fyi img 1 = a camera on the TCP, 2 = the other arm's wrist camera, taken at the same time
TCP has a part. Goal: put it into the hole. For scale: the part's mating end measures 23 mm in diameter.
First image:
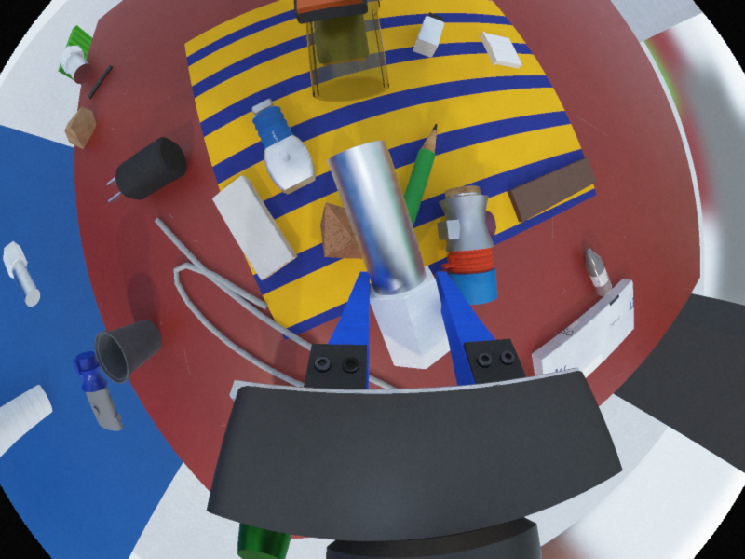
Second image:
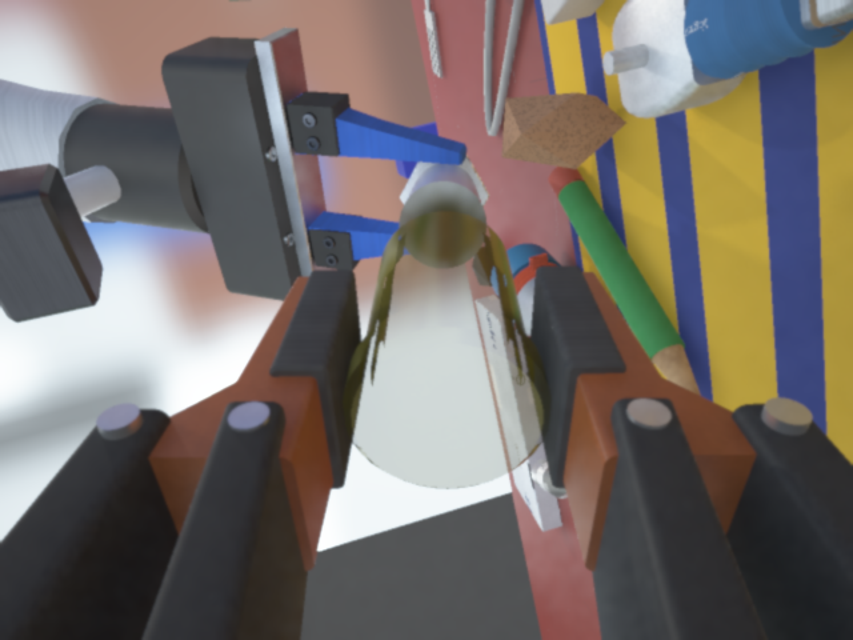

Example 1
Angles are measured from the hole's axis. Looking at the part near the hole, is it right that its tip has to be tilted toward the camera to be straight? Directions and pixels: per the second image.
No
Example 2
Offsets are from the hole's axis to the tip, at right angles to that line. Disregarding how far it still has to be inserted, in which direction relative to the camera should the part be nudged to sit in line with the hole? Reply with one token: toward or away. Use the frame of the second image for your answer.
away
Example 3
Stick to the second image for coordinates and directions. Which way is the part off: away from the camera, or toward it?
toward
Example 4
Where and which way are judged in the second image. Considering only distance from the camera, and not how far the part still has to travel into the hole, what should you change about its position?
Move it farther from the camera
